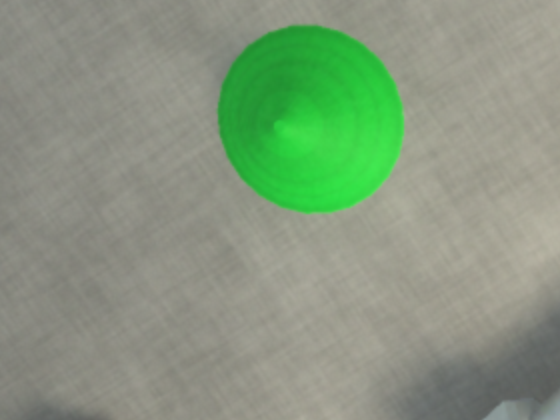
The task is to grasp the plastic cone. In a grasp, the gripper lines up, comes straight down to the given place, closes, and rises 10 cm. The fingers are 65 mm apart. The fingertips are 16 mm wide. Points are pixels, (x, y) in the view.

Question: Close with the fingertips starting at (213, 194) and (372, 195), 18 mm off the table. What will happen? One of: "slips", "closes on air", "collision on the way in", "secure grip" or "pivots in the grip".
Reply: closes on air
